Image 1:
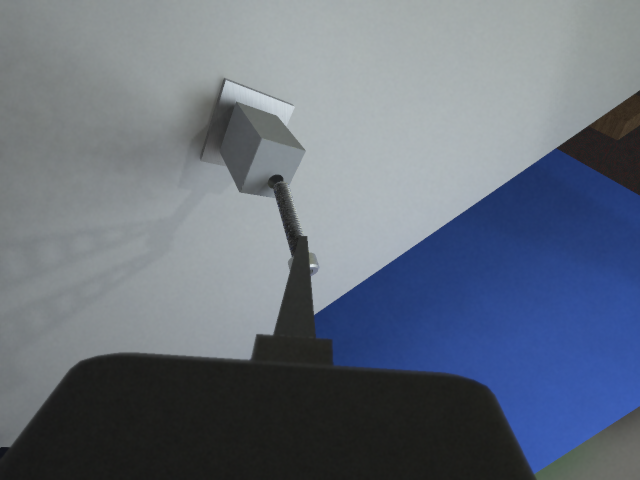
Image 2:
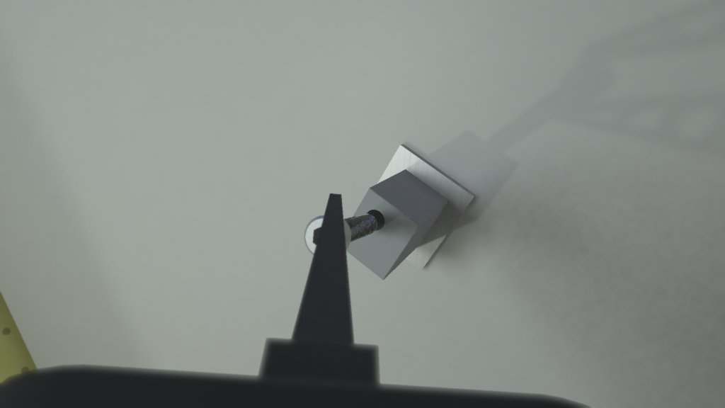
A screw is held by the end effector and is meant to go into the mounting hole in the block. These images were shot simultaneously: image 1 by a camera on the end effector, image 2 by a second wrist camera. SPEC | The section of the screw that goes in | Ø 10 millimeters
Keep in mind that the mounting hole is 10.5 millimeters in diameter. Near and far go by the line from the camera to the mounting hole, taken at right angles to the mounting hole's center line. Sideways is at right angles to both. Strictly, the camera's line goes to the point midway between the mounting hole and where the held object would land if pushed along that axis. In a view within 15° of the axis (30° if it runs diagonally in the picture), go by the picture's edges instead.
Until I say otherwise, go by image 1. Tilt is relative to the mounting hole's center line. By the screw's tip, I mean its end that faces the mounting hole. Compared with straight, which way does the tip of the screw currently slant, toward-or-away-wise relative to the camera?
Toward the camera
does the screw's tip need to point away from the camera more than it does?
yes
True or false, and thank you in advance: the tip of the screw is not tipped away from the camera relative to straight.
True
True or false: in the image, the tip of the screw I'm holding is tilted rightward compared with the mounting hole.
True
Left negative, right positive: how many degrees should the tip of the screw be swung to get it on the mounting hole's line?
-13.3°
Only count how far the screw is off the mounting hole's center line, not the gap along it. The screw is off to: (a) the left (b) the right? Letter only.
b
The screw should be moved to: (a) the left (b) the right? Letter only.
a
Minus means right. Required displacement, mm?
1.0 mm
